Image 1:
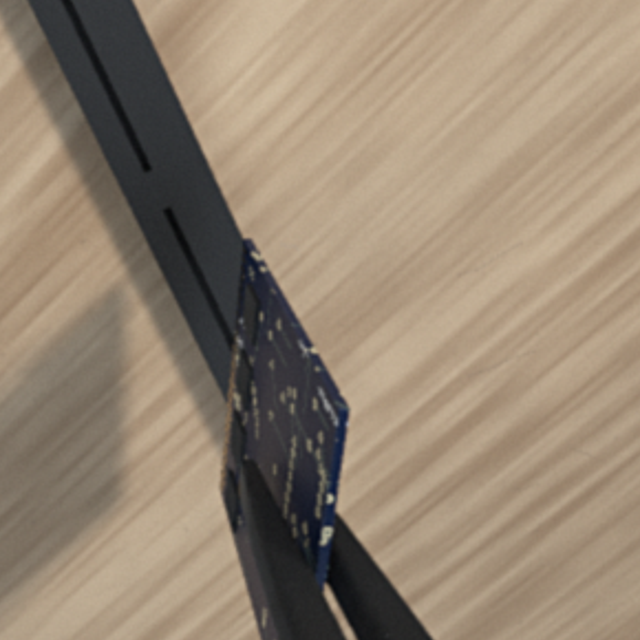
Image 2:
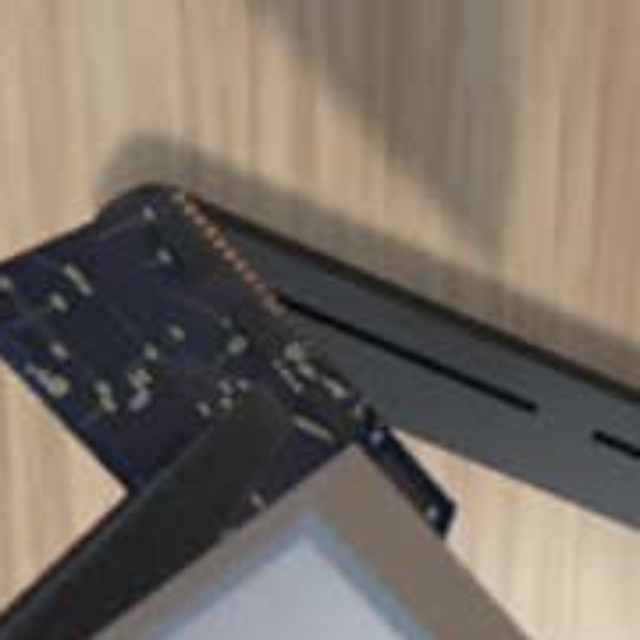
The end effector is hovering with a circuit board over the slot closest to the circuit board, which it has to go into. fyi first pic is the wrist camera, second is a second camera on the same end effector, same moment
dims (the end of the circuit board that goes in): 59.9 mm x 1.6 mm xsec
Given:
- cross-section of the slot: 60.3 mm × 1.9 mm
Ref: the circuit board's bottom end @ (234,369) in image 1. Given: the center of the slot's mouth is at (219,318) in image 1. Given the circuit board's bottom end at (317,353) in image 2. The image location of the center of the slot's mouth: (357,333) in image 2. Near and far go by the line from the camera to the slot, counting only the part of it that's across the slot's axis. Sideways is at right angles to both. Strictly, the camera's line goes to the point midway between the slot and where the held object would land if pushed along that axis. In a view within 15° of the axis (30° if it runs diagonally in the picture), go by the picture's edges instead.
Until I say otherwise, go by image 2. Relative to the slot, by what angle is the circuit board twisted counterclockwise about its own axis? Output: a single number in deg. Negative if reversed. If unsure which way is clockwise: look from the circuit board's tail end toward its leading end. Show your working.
Across its leading end, its midline runs from (175,192) to (450,504)
Matched to the slot, that would run from (118,269) to (507,433)
So it's rolled about 27° clockwise
So: -27
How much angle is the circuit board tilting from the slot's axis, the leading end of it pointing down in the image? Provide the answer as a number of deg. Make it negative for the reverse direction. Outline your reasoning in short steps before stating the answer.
Leading end at (317,353)
20 mm back along its center line: (280,395)
If it were straight, that would be at (274,407)
The difference has a component of 11.4 px up in the image
At about 7.36 px/mm, that's 11.4 / 7.36 = 1.5 mm
Its tail end leans asin(1.5 / 20) = 4° that way, so its leading end points down in the image
So: 4
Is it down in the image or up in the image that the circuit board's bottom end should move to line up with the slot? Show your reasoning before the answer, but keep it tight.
Leading end at (317,353), slot at (357,333)
Gap along the axis ≈ 18.6 mm
Pushed straight in, it lands at (349,312)
Its miss has a component of 21.4 px up in the image
Scale that way ≈ 6.17 px/mm
Offset = 21.4 / 6.17 = 3.5 mm
So: down
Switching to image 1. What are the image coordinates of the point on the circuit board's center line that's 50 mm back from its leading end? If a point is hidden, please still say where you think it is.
(295,531)
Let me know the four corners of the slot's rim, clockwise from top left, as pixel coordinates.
(163,212), (171,208), (271,416), (264,420)
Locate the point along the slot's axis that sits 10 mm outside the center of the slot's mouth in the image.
(231,337)
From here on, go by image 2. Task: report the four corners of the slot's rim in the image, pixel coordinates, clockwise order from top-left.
(176,249), (535,403), (530,413), (172,260)
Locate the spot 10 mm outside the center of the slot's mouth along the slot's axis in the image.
(340,355)
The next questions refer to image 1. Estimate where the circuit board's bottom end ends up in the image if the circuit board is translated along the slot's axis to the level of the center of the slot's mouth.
(212,331)
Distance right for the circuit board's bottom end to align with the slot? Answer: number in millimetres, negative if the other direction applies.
2.9
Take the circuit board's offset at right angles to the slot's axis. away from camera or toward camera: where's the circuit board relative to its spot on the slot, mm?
away from camera, 2.1 mm
